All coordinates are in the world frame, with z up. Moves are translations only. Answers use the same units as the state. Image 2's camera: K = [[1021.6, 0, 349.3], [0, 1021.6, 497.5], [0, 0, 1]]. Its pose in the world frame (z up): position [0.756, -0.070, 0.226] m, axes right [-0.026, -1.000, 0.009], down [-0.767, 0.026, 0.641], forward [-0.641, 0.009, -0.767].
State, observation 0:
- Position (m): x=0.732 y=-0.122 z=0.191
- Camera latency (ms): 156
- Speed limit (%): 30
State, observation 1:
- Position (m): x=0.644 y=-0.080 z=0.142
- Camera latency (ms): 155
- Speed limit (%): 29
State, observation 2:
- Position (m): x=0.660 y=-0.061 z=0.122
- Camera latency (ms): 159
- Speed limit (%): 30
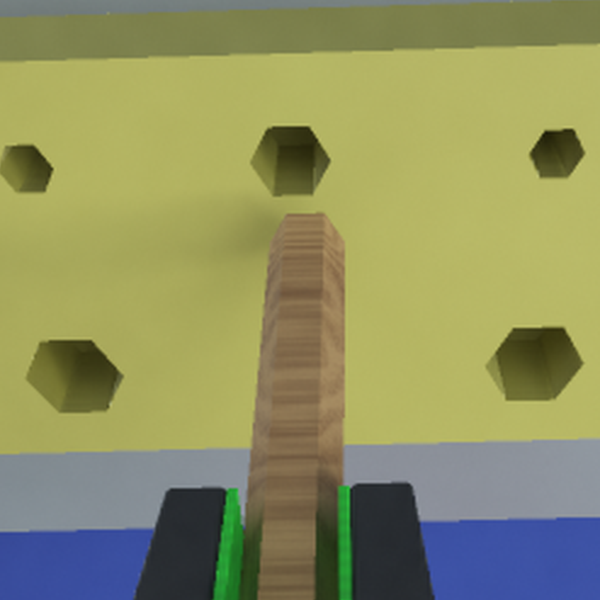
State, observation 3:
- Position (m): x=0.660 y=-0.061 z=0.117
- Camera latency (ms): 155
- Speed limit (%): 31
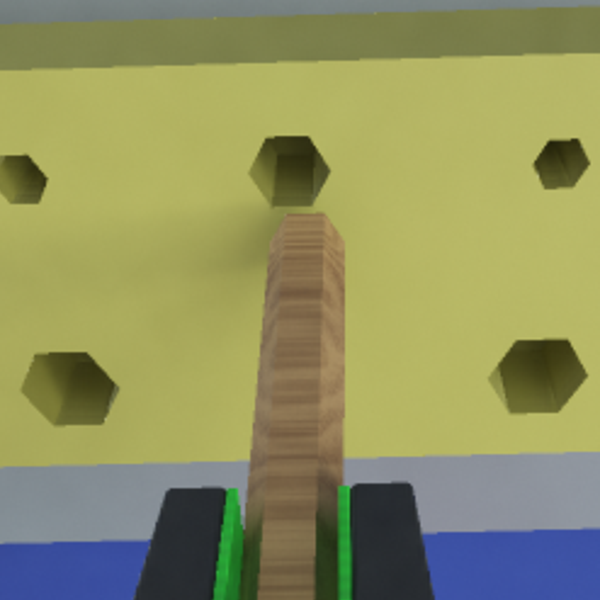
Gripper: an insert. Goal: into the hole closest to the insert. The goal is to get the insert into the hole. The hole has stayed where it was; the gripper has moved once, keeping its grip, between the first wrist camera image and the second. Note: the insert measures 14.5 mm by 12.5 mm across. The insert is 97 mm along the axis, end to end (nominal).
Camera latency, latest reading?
155 ms
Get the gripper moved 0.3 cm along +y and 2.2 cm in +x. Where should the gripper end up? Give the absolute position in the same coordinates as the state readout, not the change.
x=0.682 y=-0.058 z=0.117
